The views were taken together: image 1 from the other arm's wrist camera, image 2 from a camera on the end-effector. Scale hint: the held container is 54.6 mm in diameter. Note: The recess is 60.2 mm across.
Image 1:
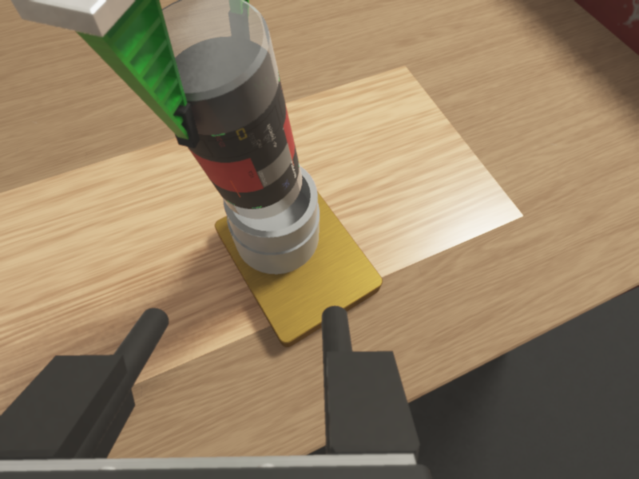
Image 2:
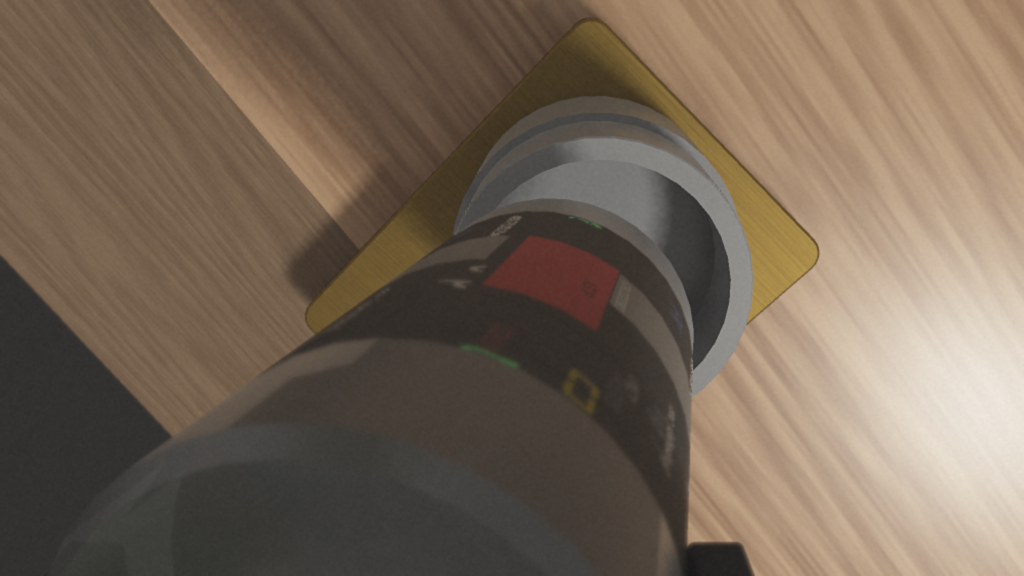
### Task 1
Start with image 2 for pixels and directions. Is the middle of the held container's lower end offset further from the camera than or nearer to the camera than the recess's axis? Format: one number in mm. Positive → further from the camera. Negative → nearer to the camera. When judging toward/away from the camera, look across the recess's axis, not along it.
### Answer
-0.4
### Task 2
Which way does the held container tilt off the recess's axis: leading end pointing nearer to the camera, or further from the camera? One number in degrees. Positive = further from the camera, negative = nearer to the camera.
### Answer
4
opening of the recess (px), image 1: (270, 195)
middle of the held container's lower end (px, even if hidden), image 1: (261, 182)
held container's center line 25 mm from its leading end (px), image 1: (253, 163)
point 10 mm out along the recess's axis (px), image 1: (269, 187)
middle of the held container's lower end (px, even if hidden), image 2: (554, 332)
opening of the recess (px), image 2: (597, 289)
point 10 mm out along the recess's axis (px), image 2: (598, 303)
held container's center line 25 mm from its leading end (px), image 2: (532, 374)
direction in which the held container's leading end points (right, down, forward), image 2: [0.20, -0.24, 0.95]
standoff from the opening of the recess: 29.2 mm
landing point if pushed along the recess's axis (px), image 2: (557, 288)
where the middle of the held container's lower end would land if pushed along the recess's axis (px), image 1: (266, 205)
